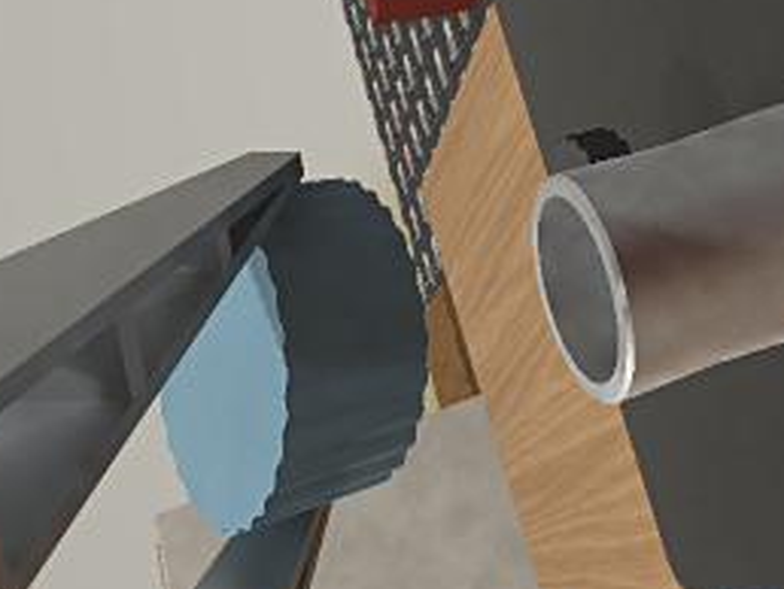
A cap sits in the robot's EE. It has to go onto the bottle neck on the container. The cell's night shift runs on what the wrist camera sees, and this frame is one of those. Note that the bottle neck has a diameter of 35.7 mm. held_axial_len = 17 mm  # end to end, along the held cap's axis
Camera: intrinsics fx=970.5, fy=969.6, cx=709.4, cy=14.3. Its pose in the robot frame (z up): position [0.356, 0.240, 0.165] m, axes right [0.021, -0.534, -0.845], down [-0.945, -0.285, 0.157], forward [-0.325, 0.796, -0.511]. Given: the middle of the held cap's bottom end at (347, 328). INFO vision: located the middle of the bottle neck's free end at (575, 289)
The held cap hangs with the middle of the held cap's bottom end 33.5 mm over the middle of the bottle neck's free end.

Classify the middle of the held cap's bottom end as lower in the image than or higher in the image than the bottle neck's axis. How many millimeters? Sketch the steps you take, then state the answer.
Leading end at (347, 328), bottle neck at (575, 289)
Gap along the axis ≈ 33.5 mm
Pushed straight on, it lands at (576, 257)
Its miss has a component of 29.7 px toward the top of the picture
Scale that way ≈ 6.68 px/mm
Offset = 29.7 / 6.68 = 4.4 mm
Answer: higher, 4.4 mm
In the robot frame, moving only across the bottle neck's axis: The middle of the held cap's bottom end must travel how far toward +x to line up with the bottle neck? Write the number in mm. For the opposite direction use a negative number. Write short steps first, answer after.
Move toward the bottom of the picture ≈ 4.4 mm, along [-0.81, -0.59, 0.00]
Move away from the viewer ≈ 4.3 mm, along [-0.59, 0.81, 0.00]
x: 4.4 × -0.81 + 4.3 × -0.59 = -6.1 mm
Answer: -6.1
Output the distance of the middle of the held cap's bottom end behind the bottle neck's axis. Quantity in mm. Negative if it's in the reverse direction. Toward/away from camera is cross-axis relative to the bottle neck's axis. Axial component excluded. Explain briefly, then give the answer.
Leading end at (347, 328), bottle neck at (575, 289)
Gap along the axis ≈ 33.5 mm
Pushed straight on, it lands at (576, 257)
Its miss has a component of 9.8 px toward the viewer
Scale that way ≈ 2.25 px/mm
Offset = 9.8 / 2.25 = 4.4 mm
Answer: -4.4
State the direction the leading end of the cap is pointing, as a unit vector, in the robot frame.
[-0.25, 0.22, -0.94]
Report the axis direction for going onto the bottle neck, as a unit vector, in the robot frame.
[0.00, 0.00, -1.00]
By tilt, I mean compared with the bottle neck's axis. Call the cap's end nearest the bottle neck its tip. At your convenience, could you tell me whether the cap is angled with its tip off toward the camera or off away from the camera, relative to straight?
Away
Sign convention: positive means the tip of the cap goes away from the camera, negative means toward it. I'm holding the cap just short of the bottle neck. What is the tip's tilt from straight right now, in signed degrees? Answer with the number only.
19
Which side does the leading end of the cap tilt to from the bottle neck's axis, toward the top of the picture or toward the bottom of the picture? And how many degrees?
down, 4°
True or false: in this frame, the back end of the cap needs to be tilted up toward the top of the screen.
False
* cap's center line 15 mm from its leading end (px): (231, 354)
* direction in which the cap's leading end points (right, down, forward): [0.67, 0.03, 0.74]
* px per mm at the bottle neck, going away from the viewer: 2.2
